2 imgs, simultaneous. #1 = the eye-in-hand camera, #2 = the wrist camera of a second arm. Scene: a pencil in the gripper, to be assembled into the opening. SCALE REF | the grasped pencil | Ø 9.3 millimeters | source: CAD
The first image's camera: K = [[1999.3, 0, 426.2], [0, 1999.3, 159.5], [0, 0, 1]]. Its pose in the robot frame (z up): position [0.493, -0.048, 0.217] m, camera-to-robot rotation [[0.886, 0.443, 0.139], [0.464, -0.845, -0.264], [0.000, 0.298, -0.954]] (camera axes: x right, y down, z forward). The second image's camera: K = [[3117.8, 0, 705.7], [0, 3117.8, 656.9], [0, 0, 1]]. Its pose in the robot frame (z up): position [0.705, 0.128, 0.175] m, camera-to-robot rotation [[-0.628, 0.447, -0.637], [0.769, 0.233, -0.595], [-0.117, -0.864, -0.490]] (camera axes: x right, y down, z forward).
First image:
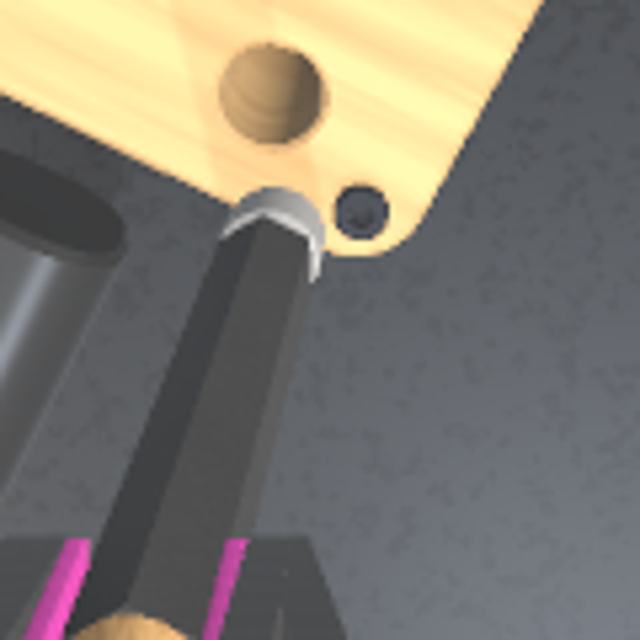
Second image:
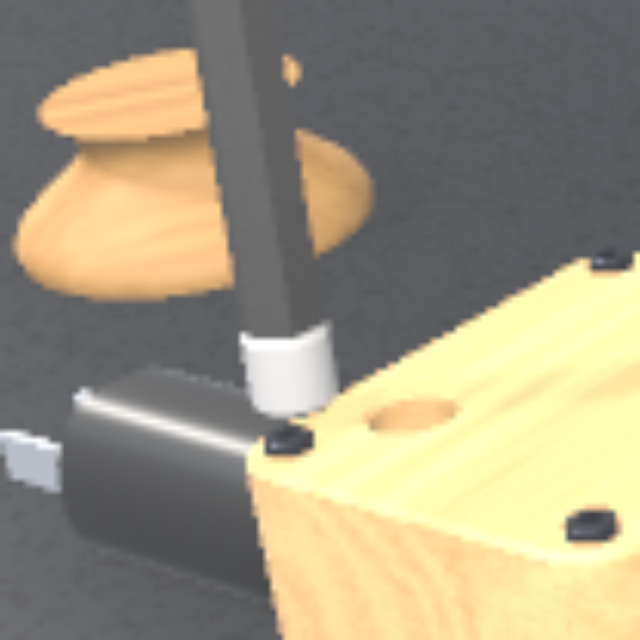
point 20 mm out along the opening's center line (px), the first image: (252, 161)
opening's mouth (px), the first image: (270, 96)
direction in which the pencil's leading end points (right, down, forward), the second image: [0.09, 0.88, 0.47]
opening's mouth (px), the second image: (412, 411)
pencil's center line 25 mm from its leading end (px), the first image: (246, 325)
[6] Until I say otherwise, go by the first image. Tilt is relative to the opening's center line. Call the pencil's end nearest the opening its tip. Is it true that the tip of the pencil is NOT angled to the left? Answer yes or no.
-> yes
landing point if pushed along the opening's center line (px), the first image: (277, 226)
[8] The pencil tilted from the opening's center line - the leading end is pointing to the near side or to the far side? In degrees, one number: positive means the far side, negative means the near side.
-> 1
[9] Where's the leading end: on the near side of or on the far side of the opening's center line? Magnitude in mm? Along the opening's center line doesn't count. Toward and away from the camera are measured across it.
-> 12.2 mm to the far side
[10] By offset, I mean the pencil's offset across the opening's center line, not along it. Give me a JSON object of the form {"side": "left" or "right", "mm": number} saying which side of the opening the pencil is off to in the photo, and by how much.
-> {"side": "right", "mm": 3.5}
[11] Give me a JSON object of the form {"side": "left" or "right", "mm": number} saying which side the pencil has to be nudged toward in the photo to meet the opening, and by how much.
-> {"side": "left", "mm": 3.5}
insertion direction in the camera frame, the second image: [0.12, 0.86, 0.49]
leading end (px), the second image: (296, 405)
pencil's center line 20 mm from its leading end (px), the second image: (267, 228)
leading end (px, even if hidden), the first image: (276, 230)
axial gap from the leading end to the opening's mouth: 1.2 mm
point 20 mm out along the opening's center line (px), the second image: (380, 235)
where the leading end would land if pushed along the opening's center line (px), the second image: (298, 415)
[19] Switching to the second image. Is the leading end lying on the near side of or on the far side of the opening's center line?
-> far side
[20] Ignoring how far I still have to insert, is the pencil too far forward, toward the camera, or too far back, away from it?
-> It's too far back.
